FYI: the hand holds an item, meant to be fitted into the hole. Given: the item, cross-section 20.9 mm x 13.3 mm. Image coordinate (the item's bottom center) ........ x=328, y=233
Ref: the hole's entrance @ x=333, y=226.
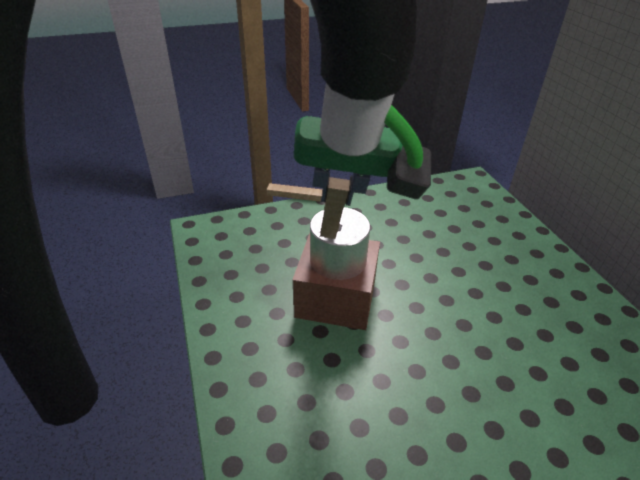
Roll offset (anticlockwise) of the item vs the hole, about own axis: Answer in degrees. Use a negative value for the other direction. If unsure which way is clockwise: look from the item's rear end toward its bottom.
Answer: 7
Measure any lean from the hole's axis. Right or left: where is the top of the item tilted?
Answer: right
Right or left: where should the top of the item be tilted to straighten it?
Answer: left
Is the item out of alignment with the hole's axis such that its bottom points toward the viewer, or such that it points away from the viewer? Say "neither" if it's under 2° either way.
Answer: Away
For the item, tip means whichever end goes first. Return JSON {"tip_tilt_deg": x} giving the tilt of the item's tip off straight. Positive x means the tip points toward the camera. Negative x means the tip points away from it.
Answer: {"tip_tilt_deg": -21}
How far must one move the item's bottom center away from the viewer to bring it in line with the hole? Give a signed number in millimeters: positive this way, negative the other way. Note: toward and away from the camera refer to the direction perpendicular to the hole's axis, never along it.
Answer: 21
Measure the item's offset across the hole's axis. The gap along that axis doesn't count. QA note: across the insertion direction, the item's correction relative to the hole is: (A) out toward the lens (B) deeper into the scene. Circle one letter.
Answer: B
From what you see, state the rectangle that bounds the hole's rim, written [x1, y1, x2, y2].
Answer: [322, 221, 343, 232]
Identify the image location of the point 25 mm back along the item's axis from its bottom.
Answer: x=330, y=222
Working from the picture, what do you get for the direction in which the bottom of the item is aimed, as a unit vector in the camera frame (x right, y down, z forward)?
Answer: [-0.09, 0.48, 0.87]
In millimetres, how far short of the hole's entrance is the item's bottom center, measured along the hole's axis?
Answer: 6 mm
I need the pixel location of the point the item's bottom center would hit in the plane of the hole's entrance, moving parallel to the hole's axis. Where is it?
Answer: x=328, y=237
